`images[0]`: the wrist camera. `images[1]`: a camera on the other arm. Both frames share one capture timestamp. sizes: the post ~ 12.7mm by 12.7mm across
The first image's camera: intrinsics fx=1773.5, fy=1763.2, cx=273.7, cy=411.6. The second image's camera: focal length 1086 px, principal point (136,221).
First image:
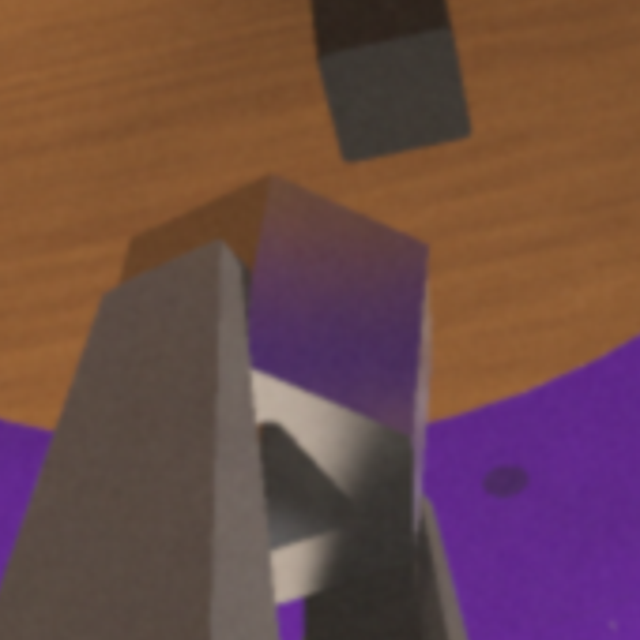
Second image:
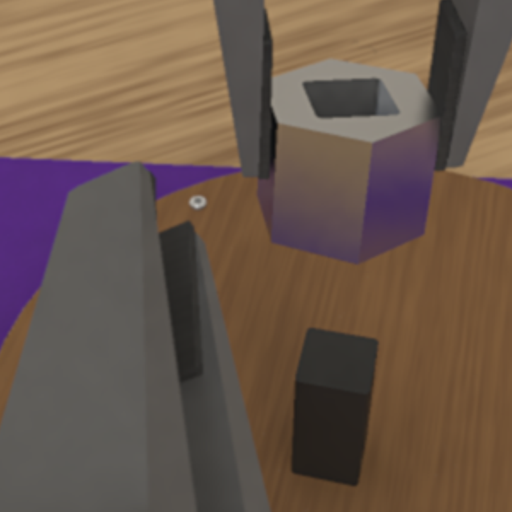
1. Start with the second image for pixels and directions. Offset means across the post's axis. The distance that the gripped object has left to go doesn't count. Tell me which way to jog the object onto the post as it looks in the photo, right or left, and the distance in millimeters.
Right, 1.8 millimeters
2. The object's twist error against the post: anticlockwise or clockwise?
The twist error is anticlockwise.
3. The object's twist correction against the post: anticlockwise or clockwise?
The twist correction is clockwise.
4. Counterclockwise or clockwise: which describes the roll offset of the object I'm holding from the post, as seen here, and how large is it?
Counterclockwise, 21°.
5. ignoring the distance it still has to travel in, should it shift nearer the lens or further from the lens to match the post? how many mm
nearer the lens, 12.9 mm
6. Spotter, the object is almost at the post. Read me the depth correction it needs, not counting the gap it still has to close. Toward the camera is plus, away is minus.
+12.9 mm
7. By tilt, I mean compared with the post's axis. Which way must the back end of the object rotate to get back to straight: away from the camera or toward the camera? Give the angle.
Toward the camera, 10°
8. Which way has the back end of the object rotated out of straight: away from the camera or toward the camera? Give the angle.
Away from the camera, 10°
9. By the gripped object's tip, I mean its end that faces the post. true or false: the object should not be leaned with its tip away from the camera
false
